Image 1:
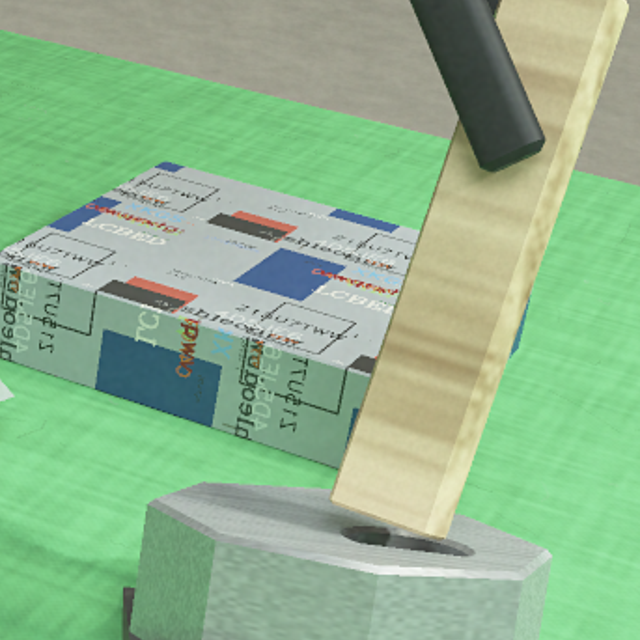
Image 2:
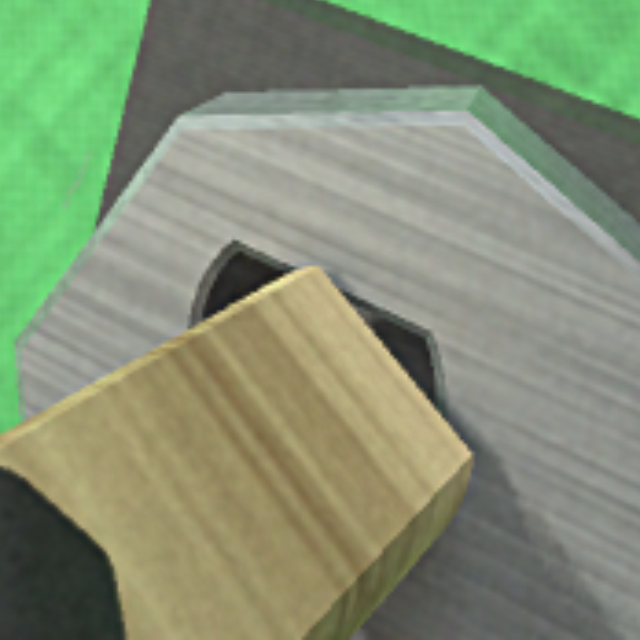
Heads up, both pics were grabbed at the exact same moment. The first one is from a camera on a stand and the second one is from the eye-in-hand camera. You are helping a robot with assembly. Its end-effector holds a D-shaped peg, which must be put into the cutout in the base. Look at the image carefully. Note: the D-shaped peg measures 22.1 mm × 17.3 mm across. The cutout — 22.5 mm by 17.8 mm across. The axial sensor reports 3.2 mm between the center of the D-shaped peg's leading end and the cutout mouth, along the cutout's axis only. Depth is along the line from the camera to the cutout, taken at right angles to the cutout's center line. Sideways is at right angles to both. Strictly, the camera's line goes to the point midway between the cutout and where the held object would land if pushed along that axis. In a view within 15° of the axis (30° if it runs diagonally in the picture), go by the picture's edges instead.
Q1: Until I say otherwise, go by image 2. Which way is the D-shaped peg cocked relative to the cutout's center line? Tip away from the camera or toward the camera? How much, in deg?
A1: Toward, 8°
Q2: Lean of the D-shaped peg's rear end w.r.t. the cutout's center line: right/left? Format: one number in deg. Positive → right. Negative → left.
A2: -9
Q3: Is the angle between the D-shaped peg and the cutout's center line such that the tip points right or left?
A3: Right
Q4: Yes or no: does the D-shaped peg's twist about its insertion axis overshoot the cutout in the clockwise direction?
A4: Yes
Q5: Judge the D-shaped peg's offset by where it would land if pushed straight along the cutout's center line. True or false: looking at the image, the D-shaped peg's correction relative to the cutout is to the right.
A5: False
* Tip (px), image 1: (386, 521)
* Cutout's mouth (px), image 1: (407, 541)
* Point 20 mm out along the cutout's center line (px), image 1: (424, 434)
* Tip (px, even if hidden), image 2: (353, 402)
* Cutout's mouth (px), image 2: (312, 367)
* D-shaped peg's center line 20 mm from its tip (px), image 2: (272, 467)
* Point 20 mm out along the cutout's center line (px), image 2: (277, 428)
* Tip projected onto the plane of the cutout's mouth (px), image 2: (357, 392)
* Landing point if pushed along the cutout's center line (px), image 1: (383, 538)
